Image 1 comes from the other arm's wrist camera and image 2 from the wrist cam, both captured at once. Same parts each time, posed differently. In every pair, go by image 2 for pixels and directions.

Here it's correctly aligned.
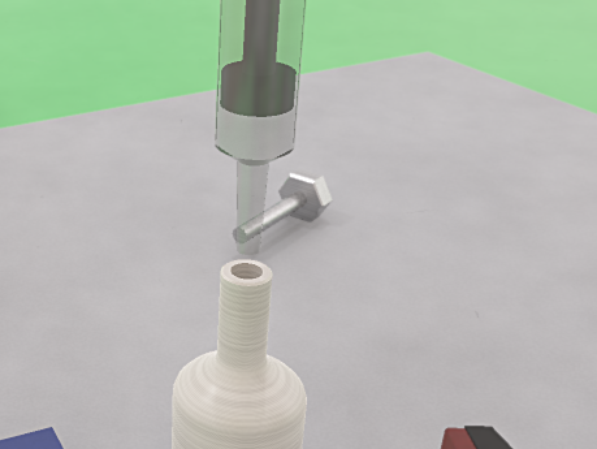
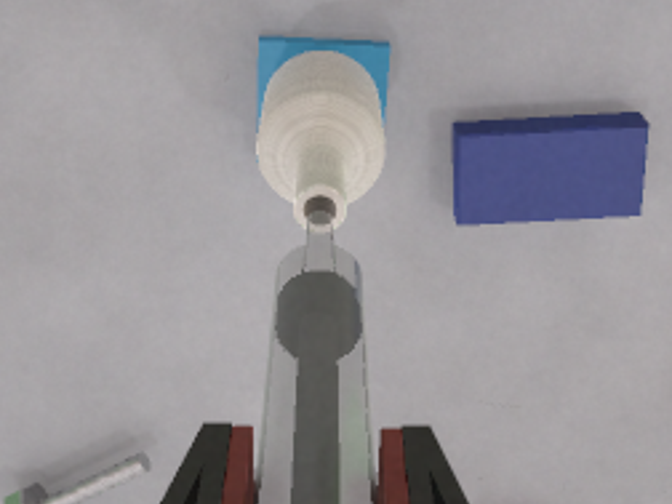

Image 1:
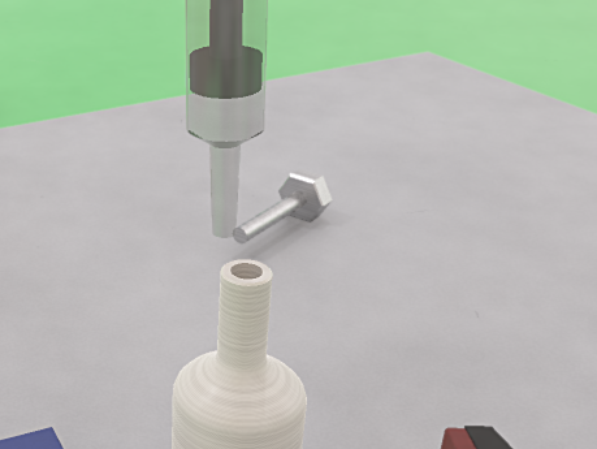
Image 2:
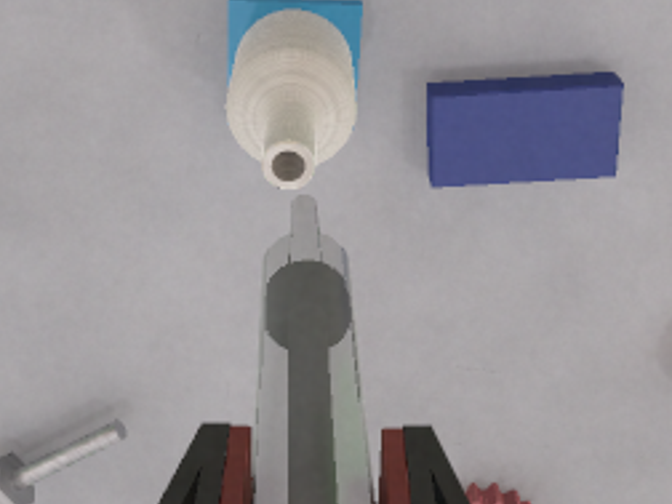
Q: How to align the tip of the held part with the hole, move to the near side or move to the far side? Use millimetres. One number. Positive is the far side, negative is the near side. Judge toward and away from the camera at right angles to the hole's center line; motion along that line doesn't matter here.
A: -4.7
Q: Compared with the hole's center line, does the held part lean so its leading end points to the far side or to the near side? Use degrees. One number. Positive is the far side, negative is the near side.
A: -2
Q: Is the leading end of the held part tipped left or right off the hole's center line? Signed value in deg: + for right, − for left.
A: -1
